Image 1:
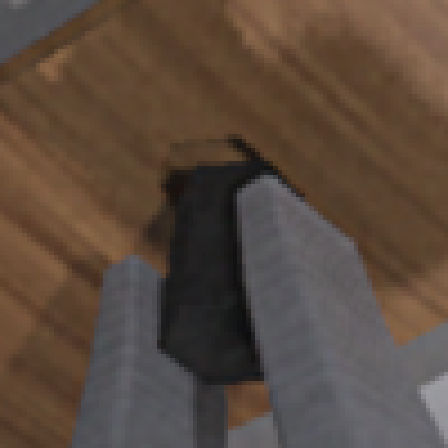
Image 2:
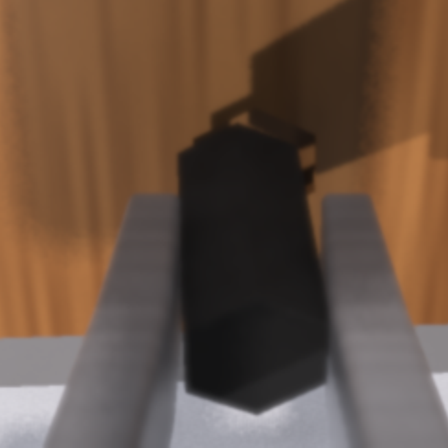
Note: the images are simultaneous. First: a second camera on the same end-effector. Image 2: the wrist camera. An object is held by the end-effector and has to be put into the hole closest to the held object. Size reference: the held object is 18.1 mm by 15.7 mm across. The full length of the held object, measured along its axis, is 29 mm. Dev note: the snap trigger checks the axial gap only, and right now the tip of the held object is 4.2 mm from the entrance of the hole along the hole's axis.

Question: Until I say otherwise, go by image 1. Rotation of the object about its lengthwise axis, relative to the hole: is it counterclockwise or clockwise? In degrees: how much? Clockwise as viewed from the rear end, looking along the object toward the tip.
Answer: 0°

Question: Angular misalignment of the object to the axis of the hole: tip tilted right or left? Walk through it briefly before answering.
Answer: Tip at (240, 200)
20 mm back along its center line: (233, 296)
If it were straight, that would be at (241, 295)
The difference has a component of 7.7 px left
At about 8.04 px/mm, that's 7.7 / 8.04 = 1.0 mm
Its rear end leans asin(1.0 / 20) = 3° that way, so its tip points right
Answer: Right
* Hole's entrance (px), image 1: (217, 182)
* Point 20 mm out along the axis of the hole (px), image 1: (216, 274)
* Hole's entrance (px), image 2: (255, 165)
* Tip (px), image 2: (237, 175)
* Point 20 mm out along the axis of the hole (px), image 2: (262, 275)
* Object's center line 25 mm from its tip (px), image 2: (254, 328)
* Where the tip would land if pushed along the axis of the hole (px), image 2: (236, 154)
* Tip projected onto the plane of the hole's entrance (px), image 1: (239, 182)
